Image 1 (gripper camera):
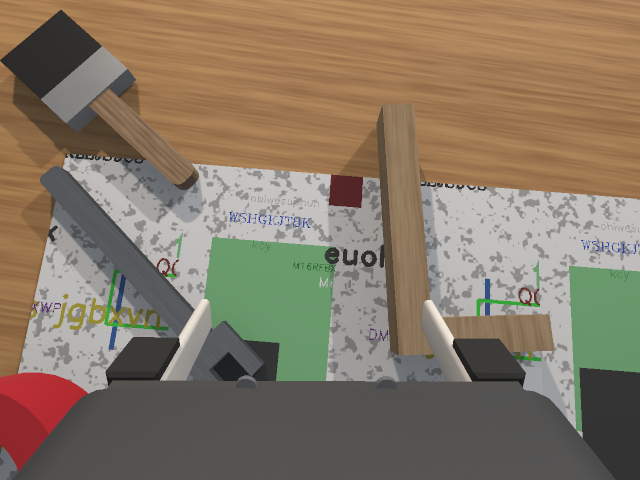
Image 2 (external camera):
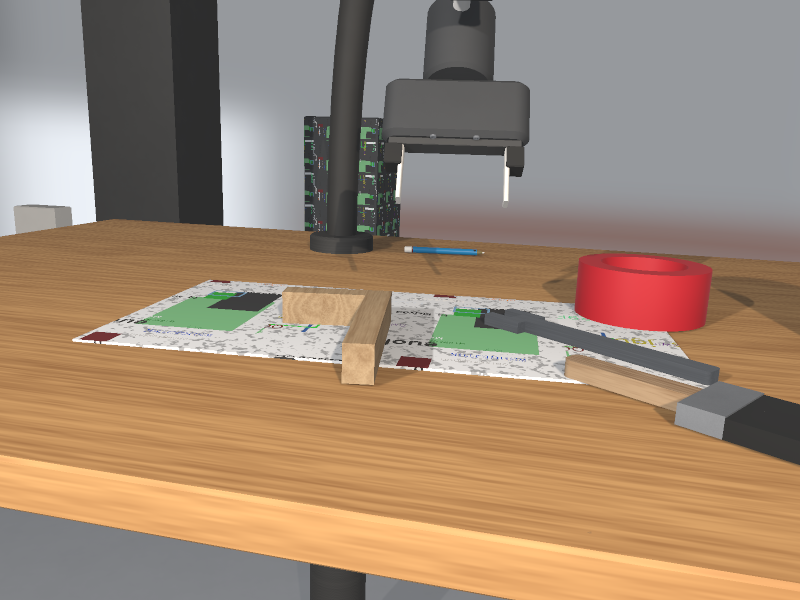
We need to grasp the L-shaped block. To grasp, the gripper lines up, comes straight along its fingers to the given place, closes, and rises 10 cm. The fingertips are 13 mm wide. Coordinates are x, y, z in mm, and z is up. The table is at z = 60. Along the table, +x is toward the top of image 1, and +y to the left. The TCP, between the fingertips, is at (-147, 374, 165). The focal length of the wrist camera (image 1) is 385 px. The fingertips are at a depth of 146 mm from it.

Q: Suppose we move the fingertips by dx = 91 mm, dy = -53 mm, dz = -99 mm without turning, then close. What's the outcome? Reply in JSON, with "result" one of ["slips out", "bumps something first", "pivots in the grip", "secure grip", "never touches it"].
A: {"result": "secure grip"}

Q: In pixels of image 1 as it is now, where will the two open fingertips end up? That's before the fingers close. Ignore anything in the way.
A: (336, 177) and (454, 177)

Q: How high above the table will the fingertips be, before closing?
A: 6 mm

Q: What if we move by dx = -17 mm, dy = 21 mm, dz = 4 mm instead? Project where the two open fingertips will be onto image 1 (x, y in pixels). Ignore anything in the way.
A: (147, 363) and (370, 364)

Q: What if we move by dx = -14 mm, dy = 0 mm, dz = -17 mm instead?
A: (219, 349) and (413, 350)

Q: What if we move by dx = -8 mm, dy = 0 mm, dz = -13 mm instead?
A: (218, 335) and (414, 336)

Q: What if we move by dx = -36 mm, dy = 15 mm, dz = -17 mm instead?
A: (179, 404) and (378, 405)

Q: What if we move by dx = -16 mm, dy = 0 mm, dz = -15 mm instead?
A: (218, 354) and (414, 355)

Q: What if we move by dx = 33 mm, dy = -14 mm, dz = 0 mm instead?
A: (250, 229) and (452, 230)

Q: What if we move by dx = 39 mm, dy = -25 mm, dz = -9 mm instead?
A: (281, 220) and (471, 221)

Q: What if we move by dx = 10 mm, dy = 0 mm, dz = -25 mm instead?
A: (227, 291) and (405, 292)
